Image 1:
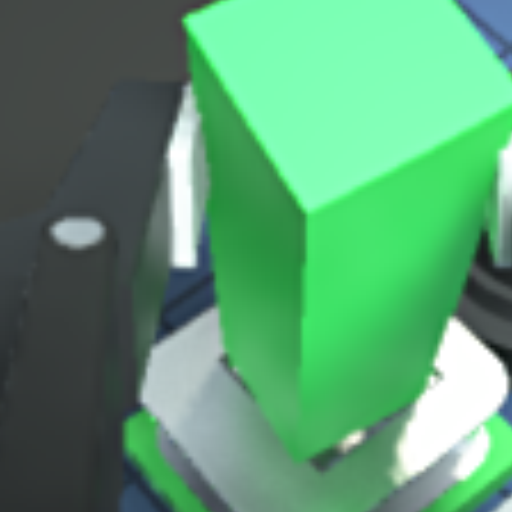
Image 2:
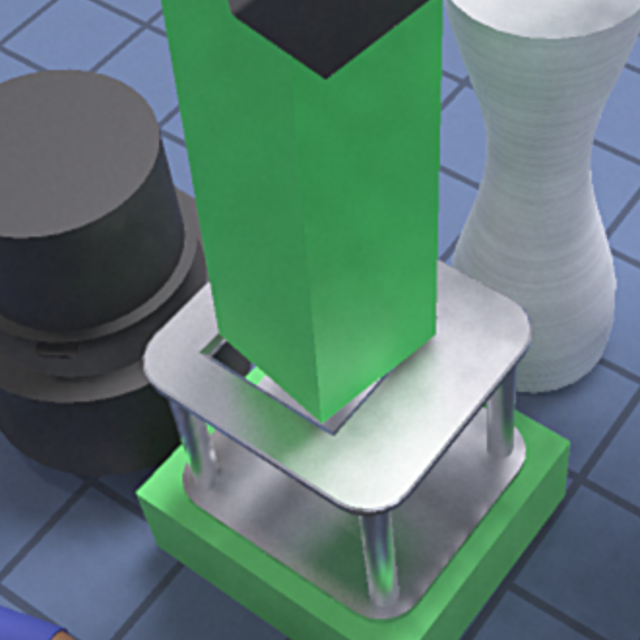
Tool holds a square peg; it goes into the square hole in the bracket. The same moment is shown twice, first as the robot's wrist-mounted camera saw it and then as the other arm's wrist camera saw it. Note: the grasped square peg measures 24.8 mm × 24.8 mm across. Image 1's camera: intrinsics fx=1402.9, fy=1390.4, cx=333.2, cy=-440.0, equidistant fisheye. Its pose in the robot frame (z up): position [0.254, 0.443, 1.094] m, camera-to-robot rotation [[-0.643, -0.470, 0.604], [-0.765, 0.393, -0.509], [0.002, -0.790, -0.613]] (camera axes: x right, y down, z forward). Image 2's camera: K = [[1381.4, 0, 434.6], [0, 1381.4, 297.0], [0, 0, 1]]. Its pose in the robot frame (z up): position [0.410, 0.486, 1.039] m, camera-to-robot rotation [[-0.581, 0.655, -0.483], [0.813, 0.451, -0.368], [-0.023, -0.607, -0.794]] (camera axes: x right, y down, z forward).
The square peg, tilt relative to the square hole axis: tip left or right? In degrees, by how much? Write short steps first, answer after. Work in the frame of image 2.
Tip at (327, 333)
50 mm back along its center line: (309, 102)
If it were straight, that would be at (295, 112)
The difference has a component of 16.0 px right
At about 7.54 px/mm, that's 16.0 / 7.54 = 2.1 mm
Its top leans asin(2.1 / 50) = 2° that way, so its tip points left
Answer: Left, 2°

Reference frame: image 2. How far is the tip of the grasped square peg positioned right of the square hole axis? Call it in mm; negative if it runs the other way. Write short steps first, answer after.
Tip at (327, 333), square hole at (319, 335)
Gap along the axis ≈ 1.9 mm
Pushed straight in, it lands at (328, 340)
Its miss has a component of 8.1 px right
Scale that way ≈ 6.17 px/mm
Offset = 8.1 / 6.17 = 1.3 mm
Answer: 1.3

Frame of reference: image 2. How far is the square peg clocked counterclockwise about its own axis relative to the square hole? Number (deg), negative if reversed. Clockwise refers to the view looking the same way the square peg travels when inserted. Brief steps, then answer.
Across its tip, its midline runs from (268, 377) to (383, 292)
Matched to the square hole, that would run from (278, 384) to (373, 286)
So it's rolled about 9° clockwise
Answer: -9

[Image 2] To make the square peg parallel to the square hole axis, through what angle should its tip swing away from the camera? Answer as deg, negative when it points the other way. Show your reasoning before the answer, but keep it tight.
Tip at (327, 333)
50 mm back along its center line: (309, 102)
If it were straight, that would be at (295, 112)
The difference has a component of 9.0 px farther from the camera
At about 5.32 px/mm, that's 9.0 / 5.32 = 1.7 mm
Its top leans asin(1.7 / 50) = 2° that way, so its tip points closer to the camera
Answer: 2

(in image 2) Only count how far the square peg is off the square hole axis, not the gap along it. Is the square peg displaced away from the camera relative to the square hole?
No

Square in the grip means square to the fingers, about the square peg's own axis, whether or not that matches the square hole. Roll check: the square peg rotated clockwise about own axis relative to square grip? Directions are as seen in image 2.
No
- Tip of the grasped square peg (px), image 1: (323, 372)
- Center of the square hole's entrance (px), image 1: (332, 369)
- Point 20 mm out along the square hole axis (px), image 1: (332, 330)
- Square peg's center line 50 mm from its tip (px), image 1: (332, 276)
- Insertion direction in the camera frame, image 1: [0.00, 0.79, 0.61]
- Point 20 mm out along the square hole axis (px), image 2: (307, 257)
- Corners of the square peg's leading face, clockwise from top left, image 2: (218, 333), (332, 252), (436, 334), (321, 423)
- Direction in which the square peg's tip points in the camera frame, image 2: [-0.01, 0.64, 0.77]
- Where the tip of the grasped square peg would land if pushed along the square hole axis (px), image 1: (323, 375)
